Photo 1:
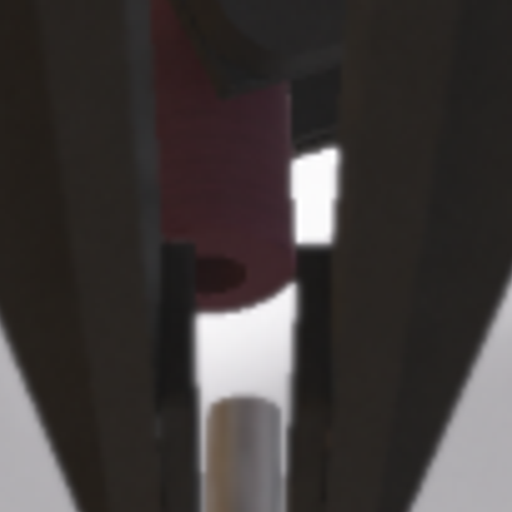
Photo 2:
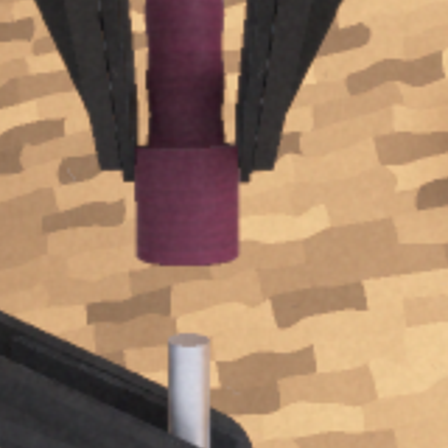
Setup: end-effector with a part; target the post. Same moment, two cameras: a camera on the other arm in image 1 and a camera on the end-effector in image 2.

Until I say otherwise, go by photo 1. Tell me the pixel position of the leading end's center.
[207, 275]
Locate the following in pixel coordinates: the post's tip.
[244, 412]
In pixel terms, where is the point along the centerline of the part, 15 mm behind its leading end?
[201, 98]
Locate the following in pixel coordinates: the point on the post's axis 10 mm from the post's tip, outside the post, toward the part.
[245, 294]
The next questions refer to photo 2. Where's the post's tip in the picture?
[188, 339]
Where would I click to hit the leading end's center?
[187, 257]
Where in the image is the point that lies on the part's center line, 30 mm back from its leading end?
[184, 28]
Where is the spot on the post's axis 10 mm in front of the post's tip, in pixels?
[188, 267]
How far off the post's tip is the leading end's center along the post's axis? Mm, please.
10.4 mm
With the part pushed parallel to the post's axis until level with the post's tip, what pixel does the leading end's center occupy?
[187, 331]
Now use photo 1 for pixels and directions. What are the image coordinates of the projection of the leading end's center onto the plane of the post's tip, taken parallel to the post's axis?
[205, 399]
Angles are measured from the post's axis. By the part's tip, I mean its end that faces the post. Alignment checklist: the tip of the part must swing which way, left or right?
left
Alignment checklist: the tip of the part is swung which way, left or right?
right
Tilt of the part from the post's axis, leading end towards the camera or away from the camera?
Away
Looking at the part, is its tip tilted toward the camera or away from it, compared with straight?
away
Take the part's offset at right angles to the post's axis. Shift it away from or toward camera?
Away
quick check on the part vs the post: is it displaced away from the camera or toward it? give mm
toward the camera, 2.0 mm
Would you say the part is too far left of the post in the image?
Yes
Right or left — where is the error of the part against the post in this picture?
Left
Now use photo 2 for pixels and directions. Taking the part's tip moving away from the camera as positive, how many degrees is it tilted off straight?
-4°
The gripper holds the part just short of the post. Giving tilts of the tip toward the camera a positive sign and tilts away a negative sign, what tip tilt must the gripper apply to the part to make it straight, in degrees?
-4°
